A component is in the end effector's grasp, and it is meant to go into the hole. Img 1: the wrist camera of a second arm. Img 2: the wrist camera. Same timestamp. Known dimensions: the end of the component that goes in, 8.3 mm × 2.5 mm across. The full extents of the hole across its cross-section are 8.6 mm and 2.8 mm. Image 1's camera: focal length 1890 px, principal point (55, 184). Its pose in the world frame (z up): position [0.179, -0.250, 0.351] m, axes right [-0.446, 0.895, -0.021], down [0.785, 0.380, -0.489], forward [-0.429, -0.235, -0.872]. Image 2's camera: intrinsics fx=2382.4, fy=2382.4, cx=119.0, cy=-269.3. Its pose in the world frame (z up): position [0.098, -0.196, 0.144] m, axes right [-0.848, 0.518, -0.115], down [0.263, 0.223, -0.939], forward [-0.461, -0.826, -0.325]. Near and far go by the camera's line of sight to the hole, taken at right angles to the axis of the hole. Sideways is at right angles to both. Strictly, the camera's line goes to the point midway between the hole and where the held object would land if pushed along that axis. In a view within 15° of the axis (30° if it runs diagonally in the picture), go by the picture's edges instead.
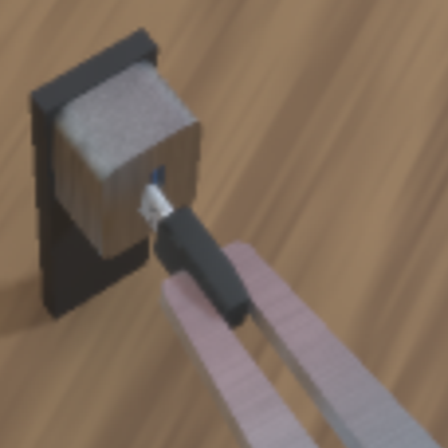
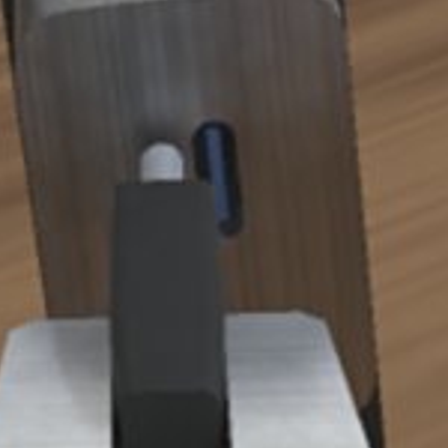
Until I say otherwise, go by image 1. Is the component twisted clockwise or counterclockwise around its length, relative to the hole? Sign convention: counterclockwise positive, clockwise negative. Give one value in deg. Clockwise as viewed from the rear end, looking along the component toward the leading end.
-5

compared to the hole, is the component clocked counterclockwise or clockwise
clockwise

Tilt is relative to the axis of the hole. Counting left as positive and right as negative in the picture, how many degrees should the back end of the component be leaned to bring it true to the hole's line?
-2°

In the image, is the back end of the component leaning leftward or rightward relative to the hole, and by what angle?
Leftward, 2°

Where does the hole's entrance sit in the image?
(158, 179)

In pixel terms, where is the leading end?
(147, 197)

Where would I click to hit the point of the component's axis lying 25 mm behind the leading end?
(229, 309)

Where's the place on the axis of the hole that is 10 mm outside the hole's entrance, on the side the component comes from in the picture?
(192, 221)

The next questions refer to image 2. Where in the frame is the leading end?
(163, 200)

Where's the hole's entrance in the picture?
(218, 181)

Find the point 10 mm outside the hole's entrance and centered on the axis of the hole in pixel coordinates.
(230, 265)

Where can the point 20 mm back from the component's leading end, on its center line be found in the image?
(169, 393)

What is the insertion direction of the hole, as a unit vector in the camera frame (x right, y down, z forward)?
[-0.03, -0.32, 0.95]

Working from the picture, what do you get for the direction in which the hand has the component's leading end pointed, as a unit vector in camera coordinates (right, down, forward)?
[0.00, -0.34, 0.94]

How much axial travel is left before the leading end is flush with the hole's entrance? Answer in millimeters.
1.8 mm

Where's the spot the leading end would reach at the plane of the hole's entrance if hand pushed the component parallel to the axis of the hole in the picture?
(161, 186)

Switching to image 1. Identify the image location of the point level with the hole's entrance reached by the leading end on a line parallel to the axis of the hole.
(141, 189)
